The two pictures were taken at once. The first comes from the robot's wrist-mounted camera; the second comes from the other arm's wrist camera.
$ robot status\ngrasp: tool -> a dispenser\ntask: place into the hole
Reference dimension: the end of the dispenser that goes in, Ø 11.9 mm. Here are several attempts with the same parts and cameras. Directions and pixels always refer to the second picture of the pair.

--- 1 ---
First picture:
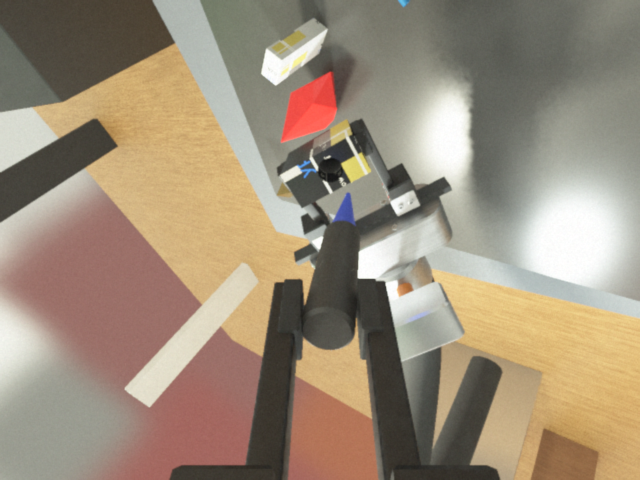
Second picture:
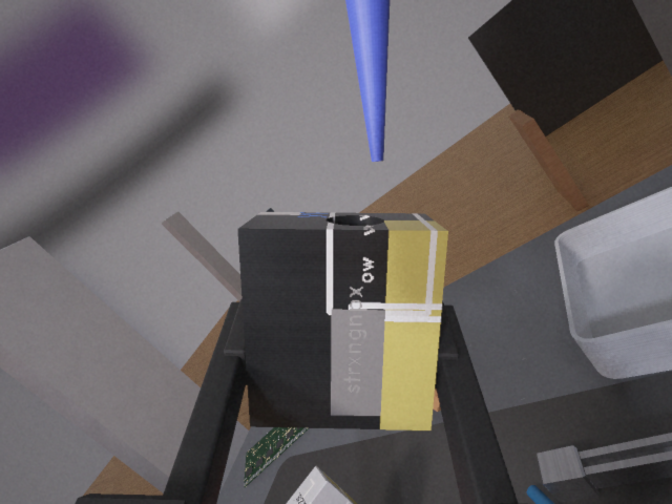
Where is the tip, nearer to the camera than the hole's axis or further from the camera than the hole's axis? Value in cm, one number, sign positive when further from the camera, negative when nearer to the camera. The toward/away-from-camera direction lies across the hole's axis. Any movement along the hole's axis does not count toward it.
-1.20
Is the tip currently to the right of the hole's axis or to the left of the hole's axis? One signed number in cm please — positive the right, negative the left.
0.45
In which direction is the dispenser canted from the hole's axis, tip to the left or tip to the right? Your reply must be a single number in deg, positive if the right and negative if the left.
5.5
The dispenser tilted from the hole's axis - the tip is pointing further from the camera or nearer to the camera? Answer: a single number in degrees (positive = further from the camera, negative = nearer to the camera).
-2.9
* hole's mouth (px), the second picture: (355, 220)
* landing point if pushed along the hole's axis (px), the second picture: (375, 230)
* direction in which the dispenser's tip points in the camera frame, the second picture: [0.08, 0.98, 0.20]

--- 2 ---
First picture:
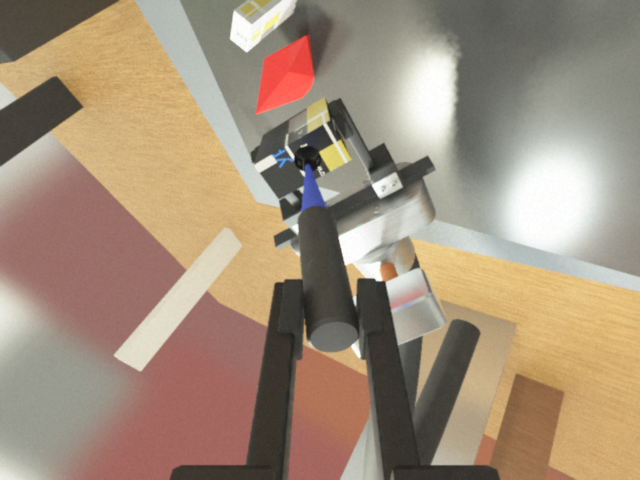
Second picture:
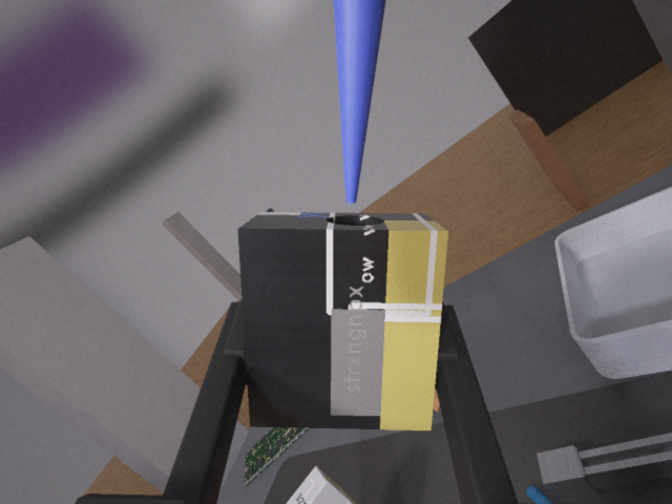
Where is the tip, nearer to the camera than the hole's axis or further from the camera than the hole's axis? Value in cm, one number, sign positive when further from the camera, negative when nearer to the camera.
-0.18
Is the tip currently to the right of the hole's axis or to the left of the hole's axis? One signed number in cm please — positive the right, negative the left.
-0.10
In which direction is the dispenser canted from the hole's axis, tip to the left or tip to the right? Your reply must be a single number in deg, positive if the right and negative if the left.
-1.4
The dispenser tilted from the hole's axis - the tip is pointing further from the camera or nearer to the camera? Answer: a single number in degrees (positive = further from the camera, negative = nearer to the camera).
4.3
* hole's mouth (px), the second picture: (355, 220)
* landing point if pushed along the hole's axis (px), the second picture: (350, 221)
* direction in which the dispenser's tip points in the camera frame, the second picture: [-0.03, 0.94, 0.33]
